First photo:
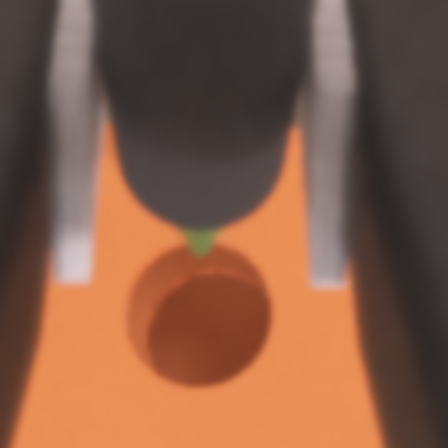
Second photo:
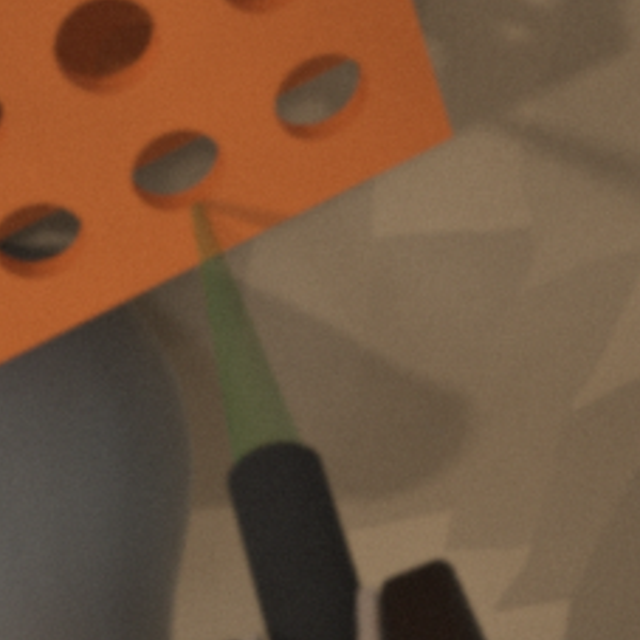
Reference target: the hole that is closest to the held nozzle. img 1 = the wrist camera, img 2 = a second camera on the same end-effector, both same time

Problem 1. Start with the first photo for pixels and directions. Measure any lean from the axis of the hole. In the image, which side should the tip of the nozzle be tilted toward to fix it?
Right
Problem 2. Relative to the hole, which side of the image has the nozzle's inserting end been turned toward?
Left
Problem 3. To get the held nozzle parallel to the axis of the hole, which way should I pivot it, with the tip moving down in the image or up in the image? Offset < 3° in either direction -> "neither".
neither
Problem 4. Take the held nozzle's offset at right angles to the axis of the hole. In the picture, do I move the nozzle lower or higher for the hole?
Move it lower in the picture.
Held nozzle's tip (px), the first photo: x=200, y=245
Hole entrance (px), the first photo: x=198, y=312
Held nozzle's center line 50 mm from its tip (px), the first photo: x=201, y=139
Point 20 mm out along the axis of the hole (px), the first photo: x=183, y=288
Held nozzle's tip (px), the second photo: x=196, y=207
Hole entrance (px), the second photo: x=178, y=171
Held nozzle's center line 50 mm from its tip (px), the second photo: x=278, y=488
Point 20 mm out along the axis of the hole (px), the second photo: x=214, y=267
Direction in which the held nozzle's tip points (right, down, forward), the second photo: [-0.24, -0.83, 0.51]
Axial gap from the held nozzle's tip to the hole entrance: 0.001 m
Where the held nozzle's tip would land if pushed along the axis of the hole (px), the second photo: x=194, y=200
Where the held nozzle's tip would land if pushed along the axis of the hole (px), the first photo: x=201, y=247
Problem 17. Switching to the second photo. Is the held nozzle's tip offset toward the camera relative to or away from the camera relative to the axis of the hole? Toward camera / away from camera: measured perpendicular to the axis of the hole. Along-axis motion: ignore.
Away
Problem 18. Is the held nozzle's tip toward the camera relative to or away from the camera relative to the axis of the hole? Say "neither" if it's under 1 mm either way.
Away
